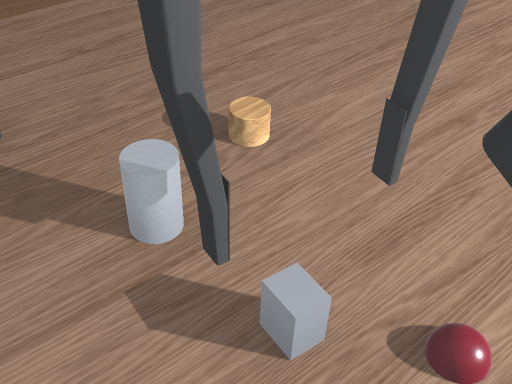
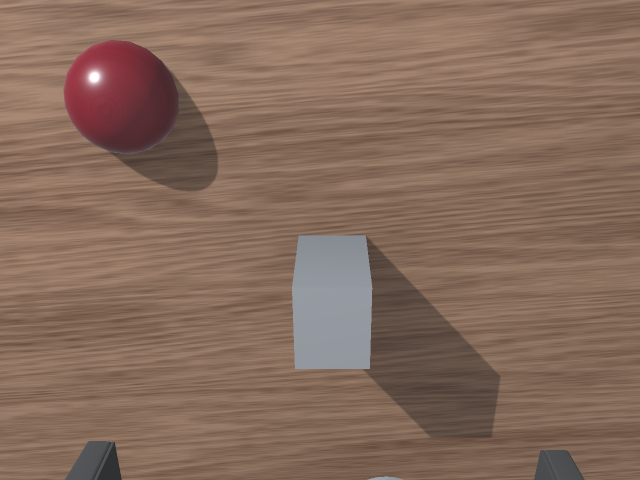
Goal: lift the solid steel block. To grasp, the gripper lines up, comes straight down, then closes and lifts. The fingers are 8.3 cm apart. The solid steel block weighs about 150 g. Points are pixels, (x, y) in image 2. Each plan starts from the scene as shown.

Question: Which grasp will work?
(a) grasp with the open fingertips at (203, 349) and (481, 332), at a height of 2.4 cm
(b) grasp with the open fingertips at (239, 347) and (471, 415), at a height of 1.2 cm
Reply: (a)

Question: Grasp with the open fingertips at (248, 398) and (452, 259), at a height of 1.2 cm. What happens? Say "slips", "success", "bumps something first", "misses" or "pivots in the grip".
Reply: slips

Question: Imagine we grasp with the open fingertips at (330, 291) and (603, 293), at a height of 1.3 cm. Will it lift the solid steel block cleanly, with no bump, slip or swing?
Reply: No.
